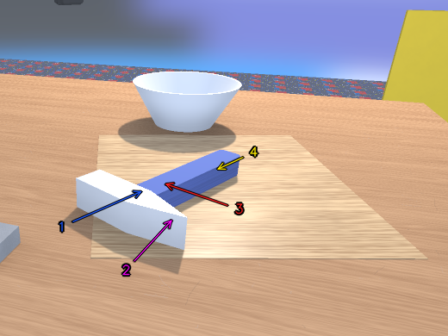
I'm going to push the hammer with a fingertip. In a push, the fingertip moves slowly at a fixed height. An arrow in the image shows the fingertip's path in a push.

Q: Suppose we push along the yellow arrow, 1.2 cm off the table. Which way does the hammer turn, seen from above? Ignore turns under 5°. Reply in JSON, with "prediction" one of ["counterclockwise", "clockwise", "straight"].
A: {"prediction": "straight"}
